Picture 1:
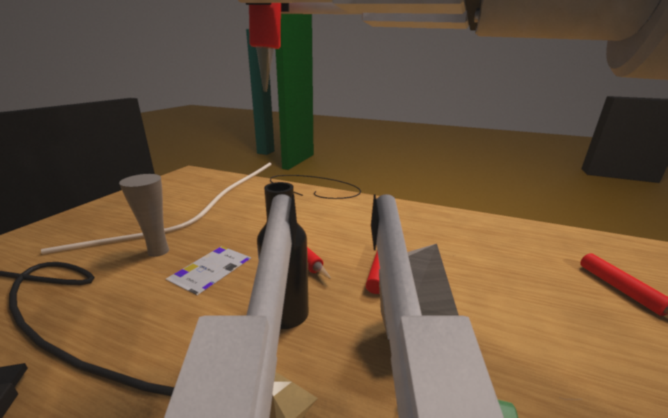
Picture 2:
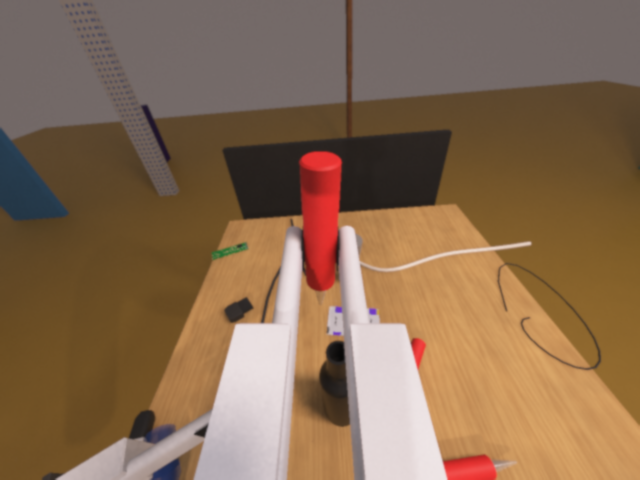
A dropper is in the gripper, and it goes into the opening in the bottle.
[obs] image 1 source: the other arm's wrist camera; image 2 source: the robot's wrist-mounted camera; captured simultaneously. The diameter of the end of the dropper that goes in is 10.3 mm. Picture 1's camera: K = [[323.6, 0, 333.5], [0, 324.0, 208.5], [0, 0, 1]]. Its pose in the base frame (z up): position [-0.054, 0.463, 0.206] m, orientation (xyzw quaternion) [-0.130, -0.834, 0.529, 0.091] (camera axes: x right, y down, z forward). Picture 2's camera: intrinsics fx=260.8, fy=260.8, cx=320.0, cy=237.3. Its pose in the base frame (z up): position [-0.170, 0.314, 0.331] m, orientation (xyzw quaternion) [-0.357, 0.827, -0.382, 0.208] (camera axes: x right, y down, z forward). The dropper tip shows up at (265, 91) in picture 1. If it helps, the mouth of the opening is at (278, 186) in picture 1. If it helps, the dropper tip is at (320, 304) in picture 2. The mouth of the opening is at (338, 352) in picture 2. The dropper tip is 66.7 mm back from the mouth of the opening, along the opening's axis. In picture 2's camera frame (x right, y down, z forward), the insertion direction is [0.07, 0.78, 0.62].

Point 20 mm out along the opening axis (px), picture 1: (277, 160)
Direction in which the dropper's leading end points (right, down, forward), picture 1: [-0.08, 0.92, 0.38]
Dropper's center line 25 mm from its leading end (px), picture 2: (320, 280)
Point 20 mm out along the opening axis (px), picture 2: (337, 339)
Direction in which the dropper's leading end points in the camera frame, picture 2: [0.00, 0.76, 0.65]
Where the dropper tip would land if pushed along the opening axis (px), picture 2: (326, 353)
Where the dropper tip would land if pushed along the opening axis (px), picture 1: (272, 192)
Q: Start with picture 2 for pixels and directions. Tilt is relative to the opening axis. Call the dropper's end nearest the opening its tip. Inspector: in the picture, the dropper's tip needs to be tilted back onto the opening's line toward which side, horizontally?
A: Right
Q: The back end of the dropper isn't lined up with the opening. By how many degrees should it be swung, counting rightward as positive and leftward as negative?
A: -4°
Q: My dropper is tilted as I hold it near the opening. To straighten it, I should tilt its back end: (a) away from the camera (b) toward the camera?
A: a
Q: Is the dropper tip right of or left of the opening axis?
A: Left
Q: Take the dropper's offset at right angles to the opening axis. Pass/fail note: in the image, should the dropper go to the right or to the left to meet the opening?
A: To the right
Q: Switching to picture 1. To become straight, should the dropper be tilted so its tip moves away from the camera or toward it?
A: It should be tilted so its tip moves away from the camera.
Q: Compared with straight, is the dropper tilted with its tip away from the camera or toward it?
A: It's tilted with its tip toward the camera.
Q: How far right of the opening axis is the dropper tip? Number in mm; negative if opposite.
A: -5
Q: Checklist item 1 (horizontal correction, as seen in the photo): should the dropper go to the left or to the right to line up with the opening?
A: Right
